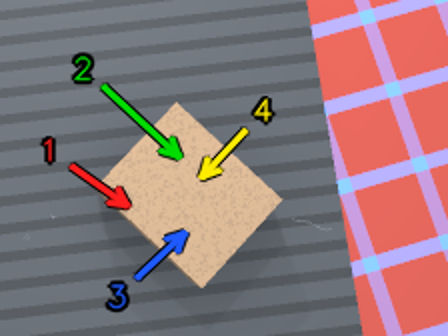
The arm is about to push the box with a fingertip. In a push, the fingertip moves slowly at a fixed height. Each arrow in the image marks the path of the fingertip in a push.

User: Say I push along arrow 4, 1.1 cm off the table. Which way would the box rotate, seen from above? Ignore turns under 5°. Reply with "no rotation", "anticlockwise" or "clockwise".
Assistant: no rotation
